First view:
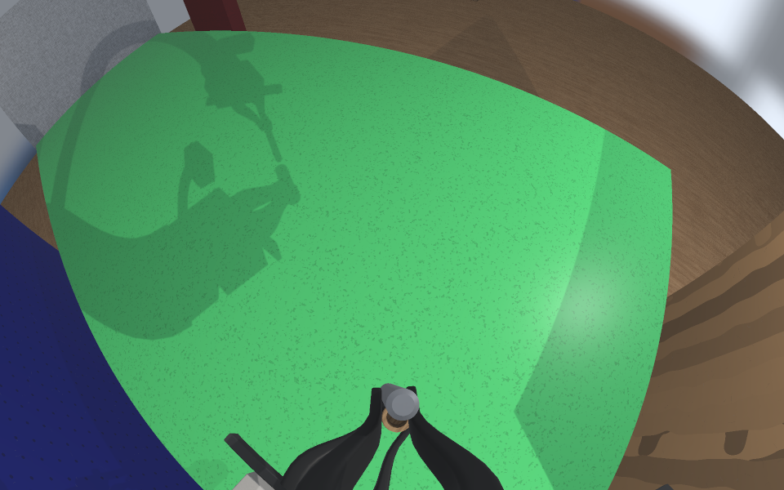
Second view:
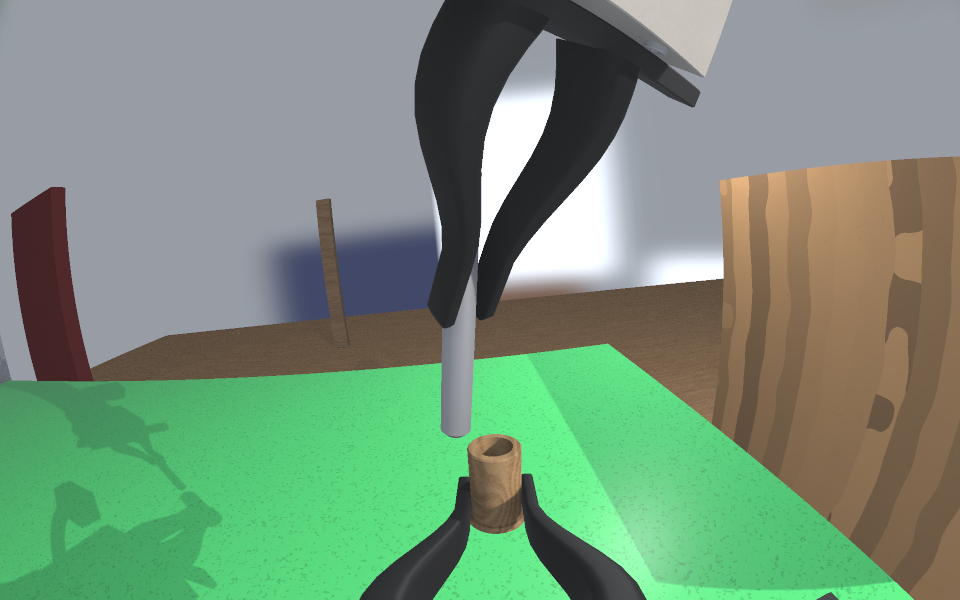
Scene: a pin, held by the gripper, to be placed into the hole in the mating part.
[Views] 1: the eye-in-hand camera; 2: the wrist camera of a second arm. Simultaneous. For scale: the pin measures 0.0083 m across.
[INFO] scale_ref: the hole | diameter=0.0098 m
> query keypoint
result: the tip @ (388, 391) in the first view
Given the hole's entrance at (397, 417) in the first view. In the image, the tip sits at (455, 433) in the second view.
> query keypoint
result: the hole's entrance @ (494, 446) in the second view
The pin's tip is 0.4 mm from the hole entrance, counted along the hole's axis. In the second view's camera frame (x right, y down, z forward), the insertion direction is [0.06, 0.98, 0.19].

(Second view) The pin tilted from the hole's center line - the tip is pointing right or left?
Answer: left
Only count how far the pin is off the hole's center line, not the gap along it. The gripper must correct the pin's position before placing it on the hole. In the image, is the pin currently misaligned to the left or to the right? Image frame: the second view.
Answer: To the left
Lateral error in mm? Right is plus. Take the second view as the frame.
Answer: -10.1 mm
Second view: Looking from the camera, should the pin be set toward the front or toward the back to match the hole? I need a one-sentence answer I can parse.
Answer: It should be set toward the front.
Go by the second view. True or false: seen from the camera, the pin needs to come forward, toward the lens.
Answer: True
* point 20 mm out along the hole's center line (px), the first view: (397, 420)
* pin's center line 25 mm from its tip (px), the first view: (391, 394)
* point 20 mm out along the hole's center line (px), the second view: (491, 375)
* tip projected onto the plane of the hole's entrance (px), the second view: (455, 434)
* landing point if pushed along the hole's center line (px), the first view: (388, 391)
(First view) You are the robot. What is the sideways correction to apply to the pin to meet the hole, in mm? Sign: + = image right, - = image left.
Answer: +4.1 mm
